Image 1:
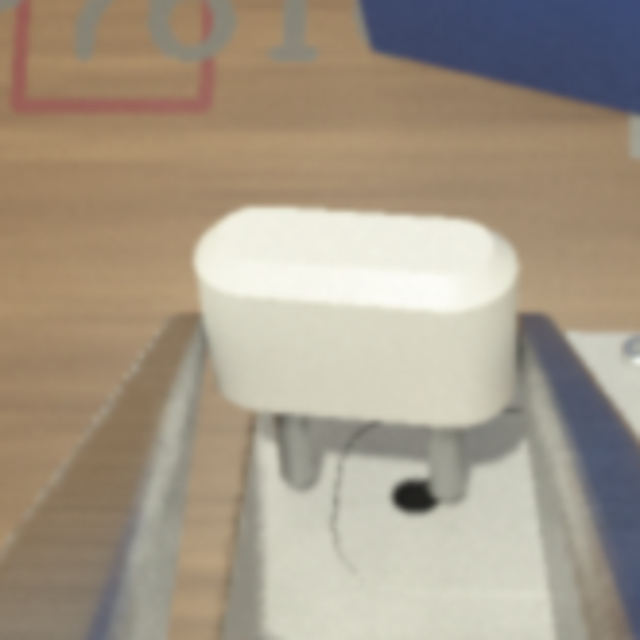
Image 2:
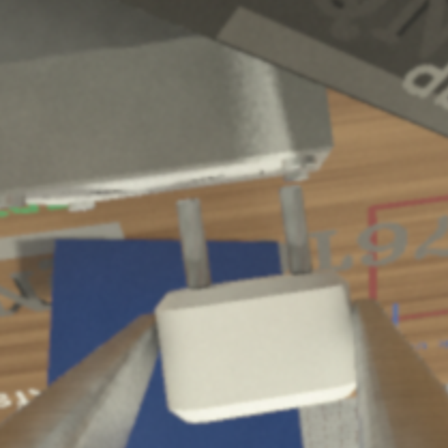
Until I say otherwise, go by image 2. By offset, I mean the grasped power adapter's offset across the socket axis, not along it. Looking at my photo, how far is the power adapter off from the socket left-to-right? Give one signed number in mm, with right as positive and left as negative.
+14.8 mm
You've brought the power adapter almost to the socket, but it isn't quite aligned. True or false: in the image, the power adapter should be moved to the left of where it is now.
True
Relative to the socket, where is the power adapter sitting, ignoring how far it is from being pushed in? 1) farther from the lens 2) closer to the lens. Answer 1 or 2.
2
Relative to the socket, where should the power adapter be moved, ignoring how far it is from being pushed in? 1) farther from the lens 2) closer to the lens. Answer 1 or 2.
1
